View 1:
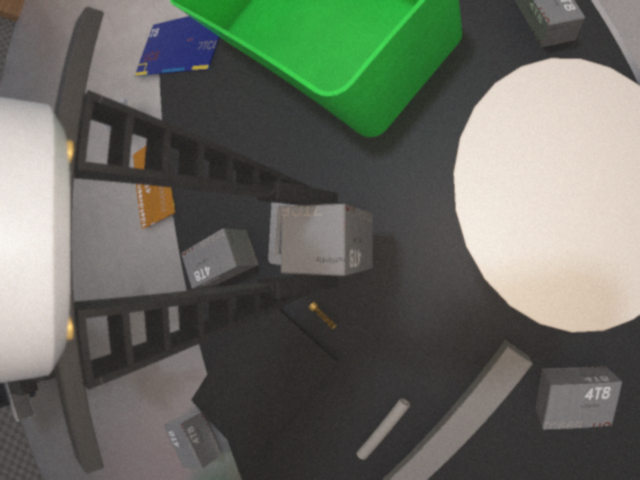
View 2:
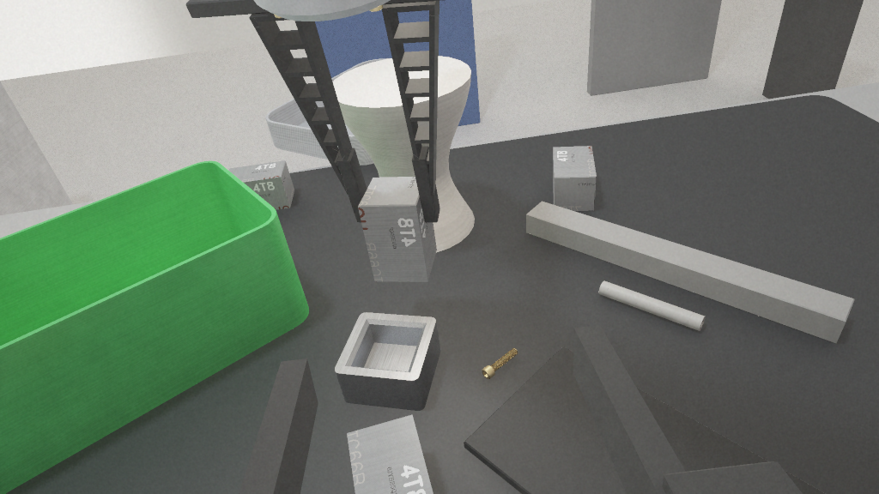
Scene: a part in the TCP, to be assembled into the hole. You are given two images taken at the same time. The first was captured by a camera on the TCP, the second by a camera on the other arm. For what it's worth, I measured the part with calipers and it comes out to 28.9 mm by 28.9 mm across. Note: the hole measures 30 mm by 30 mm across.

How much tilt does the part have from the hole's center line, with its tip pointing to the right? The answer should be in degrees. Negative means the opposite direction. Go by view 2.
0

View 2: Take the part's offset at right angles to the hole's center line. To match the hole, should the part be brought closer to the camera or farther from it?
Closer

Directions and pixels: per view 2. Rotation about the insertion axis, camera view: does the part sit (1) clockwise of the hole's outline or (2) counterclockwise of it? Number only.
2

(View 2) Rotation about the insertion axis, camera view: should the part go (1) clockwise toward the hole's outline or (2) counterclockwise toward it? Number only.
1
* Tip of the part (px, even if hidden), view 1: [346, 240]
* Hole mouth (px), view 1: [298, 232]
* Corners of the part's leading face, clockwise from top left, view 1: [322, 215], [371, 214], [371, 267], [322, 265]
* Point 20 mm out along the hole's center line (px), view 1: [283, 231]
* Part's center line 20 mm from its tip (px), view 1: [334, 240]
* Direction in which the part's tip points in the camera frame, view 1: [0.38, 0.01, 0.93]
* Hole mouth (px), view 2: [387, 343]
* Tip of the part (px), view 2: [406, 265]
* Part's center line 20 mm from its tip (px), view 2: [401, 235]
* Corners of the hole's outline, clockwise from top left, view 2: [368, 321], [422, 325], [407, 369], [350, 363]
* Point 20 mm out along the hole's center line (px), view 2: [380, 315]
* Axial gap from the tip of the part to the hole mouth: 20 mm
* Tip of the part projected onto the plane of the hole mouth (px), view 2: [412, 293]
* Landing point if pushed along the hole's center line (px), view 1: [357, 241]

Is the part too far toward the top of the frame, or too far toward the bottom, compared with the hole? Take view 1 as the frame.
Too far toward the bottom
